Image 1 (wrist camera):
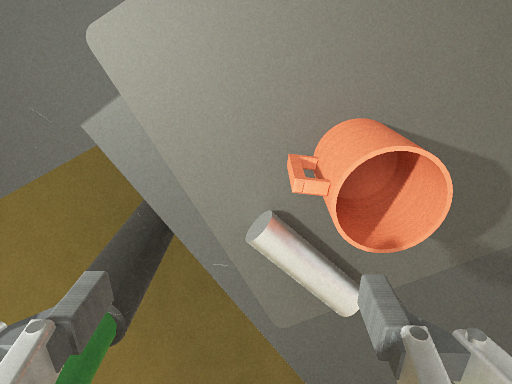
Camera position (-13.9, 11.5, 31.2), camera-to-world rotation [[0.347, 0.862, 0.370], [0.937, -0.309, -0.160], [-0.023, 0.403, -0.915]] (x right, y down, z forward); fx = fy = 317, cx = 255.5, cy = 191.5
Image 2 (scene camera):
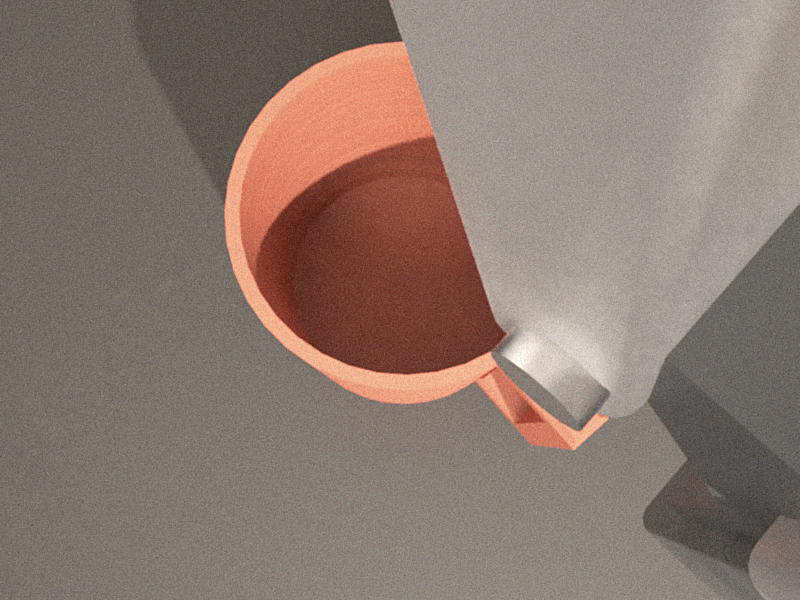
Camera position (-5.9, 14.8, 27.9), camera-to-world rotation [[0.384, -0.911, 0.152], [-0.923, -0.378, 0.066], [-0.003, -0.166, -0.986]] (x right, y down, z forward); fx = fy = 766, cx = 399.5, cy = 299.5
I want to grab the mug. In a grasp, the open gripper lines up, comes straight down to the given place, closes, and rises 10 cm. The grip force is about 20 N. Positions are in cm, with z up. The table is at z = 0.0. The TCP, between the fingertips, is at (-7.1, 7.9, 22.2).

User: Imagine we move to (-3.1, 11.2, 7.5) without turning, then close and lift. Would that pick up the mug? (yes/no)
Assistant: yes

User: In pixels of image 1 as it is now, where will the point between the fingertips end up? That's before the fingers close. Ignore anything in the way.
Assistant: (306, 189)
